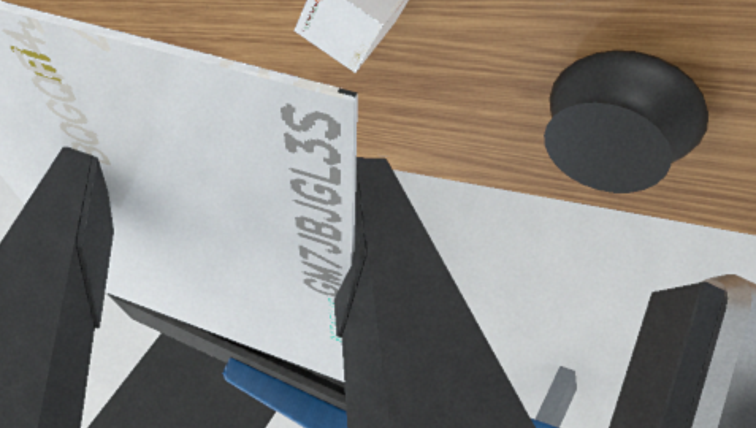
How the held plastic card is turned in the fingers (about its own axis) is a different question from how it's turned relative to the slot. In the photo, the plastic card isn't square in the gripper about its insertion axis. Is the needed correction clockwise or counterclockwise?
Counterclockwise
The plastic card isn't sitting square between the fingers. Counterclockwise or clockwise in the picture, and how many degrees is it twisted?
Clockwise, 22°
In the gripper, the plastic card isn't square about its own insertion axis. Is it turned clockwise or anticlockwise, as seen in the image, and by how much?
clockwise, 22°
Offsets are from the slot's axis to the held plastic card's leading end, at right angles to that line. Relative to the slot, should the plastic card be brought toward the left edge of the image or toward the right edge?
It should be brought toward the right edge.
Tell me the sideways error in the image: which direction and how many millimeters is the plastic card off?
Left, 3.6 mm
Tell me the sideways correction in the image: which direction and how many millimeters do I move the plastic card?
Right, 3.6 mm
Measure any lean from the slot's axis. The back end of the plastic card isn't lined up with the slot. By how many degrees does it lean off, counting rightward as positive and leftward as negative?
-7°
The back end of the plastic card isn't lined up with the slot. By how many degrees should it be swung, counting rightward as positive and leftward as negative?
+7°
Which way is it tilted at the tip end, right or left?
right
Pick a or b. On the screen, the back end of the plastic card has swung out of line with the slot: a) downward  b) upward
b
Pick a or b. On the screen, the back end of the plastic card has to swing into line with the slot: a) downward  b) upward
a
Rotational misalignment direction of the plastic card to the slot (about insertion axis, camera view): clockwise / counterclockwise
counterclockwise
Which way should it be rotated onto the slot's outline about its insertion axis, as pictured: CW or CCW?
CW
